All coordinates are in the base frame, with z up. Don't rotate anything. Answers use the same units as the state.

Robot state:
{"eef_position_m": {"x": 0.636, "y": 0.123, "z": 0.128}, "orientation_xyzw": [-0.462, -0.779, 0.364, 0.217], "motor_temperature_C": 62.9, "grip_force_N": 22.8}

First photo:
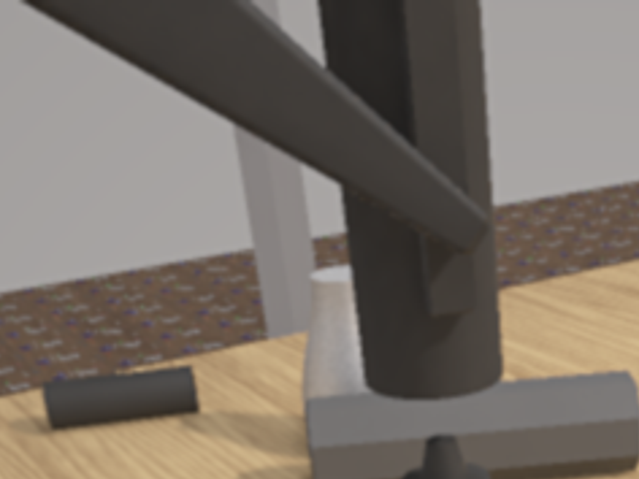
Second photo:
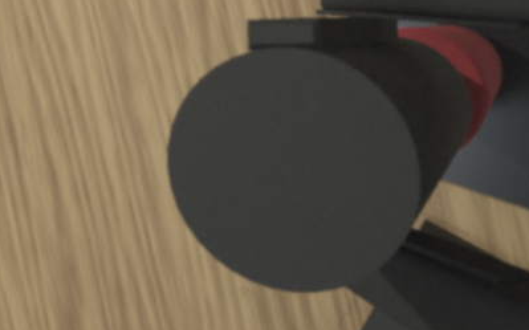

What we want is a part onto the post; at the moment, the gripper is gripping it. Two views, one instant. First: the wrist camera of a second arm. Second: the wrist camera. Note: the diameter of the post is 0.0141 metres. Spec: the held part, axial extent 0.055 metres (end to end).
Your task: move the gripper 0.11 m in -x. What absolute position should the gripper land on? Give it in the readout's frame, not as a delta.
{"x": 0.526, "y": 0.123, "z": 0.128}
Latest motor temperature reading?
62.9 C
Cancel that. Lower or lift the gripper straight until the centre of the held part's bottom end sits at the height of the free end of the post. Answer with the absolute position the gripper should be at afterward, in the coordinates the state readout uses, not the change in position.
{"x": 0.636, "y": 0.123, "z": 0.119}
